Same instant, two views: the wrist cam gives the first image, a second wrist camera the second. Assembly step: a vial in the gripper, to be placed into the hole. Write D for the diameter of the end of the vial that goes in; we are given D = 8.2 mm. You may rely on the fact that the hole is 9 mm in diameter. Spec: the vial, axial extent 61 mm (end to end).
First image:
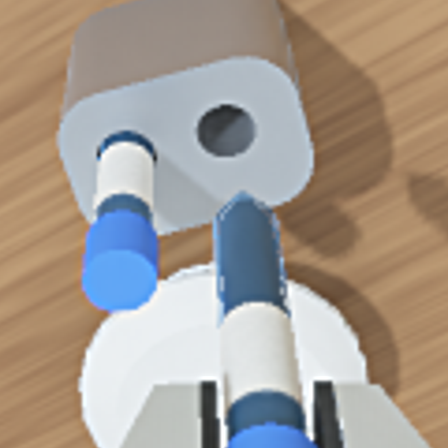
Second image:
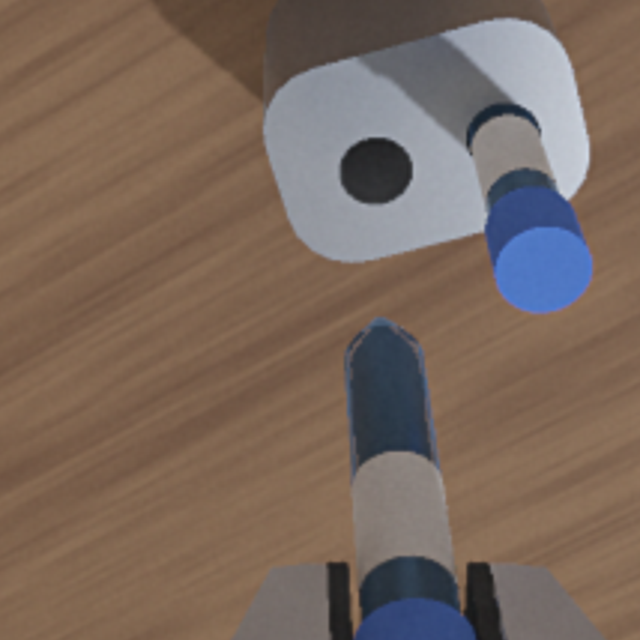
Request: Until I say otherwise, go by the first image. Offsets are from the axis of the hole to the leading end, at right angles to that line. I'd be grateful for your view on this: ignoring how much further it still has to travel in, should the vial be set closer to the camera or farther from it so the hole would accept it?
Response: farther
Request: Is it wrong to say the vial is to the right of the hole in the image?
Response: No
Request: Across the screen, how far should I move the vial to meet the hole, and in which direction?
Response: 1 mm to the left
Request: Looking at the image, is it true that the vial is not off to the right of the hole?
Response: No
